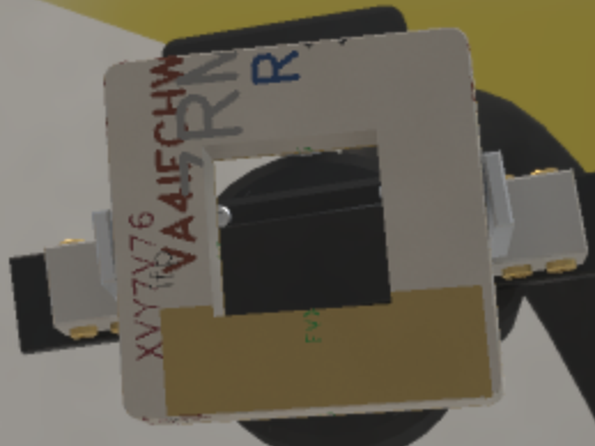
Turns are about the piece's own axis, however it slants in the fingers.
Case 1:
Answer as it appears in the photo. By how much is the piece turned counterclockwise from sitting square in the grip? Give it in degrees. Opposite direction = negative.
-4
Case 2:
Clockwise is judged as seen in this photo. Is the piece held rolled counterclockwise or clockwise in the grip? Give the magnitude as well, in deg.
clockwise, 4°
